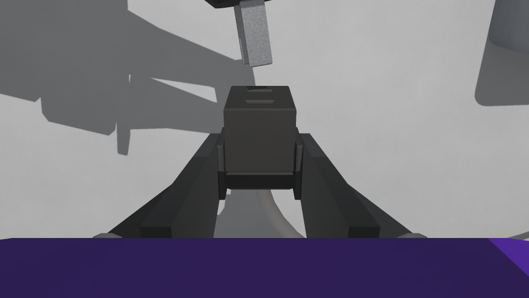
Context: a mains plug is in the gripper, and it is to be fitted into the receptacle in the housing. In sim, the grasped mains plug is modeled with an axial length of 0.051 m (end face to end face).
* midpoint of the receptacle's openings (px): [259, 95]
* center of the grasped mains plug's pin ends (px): [256, 64]
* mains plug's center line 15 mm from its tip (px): [248, 8]
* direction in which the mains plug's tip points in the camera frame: [0.15, 0.94, 0.31]
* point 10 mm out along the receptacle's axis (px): [259, 60]
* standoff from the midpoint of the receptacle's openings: 8.6 mm
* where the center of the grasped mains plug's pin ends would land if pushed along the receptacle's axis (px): [257, 93]
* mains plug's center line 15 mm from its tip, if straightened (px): [256, 8]

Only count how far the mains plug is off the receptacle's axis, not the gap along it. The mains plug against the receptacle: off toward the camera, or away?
away

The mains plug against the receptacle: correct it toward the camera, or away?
toward the camera

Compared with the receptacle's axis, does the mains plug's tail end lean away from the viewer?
yes

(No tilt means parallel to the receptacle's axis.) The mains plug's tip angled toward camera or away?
toward

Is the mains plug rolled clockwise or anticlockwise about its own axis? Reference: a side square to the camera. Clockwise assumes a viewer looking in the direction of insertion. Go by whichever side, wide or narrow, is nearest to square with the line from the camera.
anticlockwise

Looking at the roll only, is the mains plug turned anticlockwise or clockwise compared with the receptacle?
anticlockwise

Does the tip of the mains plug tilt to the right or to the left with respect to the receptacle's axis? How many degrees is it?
right, 8°

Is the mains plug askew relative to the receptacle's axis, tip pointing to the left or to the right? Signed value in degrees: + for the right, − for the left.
8
